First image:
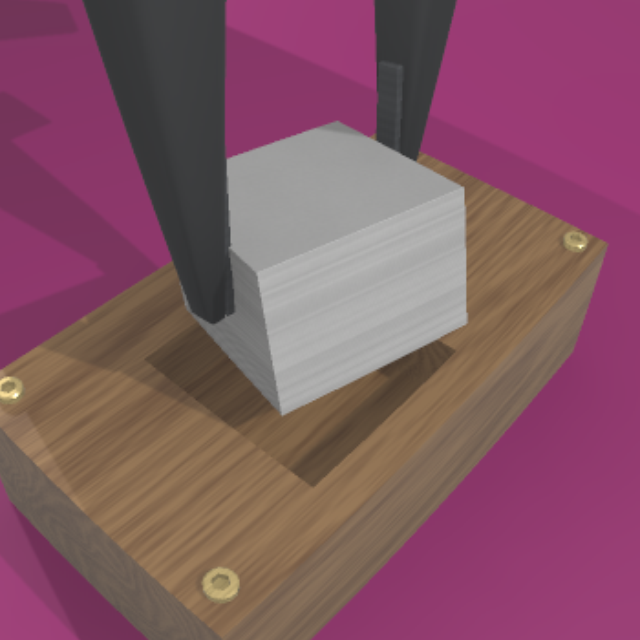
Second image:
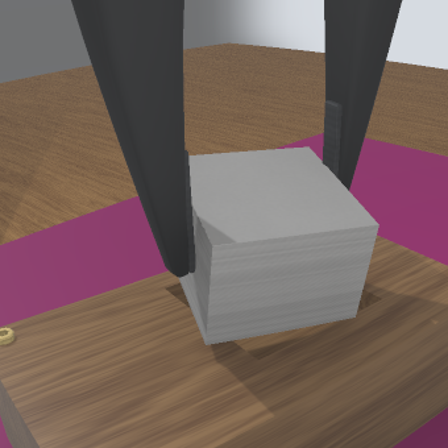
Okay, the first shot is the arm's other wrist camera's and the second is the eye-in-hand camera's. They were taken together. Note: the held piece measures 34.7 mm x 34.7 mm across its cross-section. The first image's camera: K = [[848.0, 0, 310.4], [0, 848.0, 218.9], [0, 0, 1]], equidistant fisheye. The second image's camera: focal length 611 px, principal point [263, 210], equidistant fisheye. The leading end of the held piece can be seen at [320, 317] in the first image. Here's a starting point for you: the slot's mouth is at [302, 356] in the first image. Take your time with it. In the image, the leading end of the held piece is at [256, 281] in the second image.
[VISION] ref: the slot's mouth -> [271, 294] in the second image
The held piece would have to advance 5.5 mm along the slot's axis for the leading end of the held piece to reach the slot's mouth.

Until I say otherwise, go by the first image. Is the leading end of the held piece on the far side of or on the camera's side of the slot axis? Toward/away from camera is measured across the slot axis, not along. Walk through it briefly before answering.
The first image: bottom at [320, 317], slot at [302, 356]
The second image: bottom at [256, 281], slot at [271, 294]
Let g be the gap along the axis, d the offset away from the first image's camera, and s the offset to the right in the first image
s ≈ 2.8 mm
In the first image it looks 6.8 mm out along the axis: 0.68 g + 0.73 d - 0.01 s = 6.8
In the second image it looks 3.0 mm out along the axis: 0.86 g - 0.49 d + 0.1 s = 3.0
Solving: g = 5.5 mm, d = 4.2 mm
Final answer: Far side

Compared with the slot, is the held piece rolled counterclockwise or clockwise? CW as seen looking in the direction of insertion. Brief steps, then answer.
Across its bottom, its midline runs from [229, 357] to [403, 279]
Matched to the slot, that would run from [248, 372] to [383, 268]
So it's rolled about 17° clockwise
Final answer: Clockwise

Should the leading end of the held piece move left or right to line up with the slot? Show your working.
Bottom at [320, 317], slot at [302, 356]
Gap along the axis ≈ 5.5 mm
Pushed straight in, it lands at [319, 339]
Its miss has a component of 16.3 px right
Scale that way ≈ 5.86 px/mm
Offset = 16.3 / 5.86 = 2.8 mm
Final answer: Left

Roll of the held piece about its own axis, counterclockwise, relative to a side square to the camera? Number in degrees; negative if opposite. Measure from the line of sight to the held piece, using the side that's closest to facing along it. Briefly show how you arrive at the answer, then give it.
Across its bottom, its midline runs from [229, 357] to [403, 279]
Square to the camera, that would run from [218, 329] to [422, 303]
So it's rolled about 27° counterclockwise
Final answer: 27

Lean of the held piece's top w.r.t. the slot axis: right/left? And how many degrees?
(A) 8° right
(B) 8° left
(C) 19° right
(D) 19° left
B

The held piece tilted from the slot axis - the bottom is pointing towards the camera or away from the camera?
Towards

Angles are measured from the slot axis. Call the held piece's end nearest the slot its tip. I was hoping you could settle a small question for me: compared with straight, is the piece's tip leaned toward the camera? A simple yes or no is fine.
Yes

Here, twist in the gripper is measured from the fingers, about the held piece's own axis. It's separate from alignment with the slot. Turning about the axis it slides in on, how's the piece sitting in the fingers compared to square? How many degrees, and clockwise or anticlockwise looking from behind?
18 degrees clockwise
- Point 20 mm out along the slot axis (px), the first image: [305, 267]
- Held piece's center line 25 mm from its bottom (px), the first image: [303, 185]
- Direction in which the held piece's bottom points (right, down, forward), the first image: [0.11, 0.87, 0.49]
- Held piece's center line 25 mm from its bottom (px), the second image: [268, 189]
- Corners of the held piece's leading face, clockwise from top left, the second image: [166, 247], [295, 231], [355, 317], [205, 345]
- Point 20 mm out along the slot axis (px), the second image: [271, 218]
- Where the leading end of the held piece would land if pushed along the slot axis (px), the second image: [256, 301]

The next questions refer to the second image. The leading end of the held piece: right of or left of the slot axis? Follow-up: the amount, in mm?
Left, 3.6 mm

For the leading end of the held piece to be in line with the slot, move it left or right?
Right
